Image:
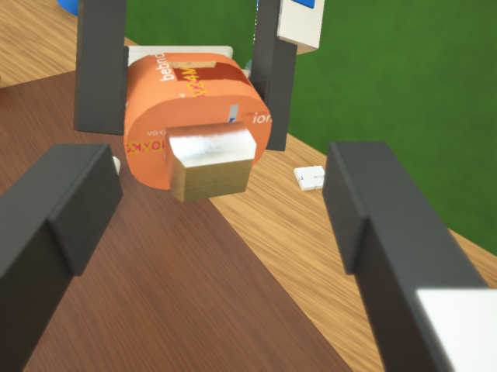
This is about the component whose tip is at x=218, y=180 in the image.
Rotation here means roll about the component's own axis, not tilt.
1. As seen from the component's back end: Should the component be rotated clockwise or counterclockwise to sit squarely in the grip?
counterclockwise

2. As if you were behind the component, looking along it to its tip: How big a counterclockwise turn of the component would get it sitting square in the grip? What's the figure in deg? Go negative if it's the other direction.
14

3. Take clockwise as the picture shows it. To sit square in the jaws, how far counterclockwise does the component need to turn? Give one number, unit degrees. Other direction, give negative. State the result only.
-14
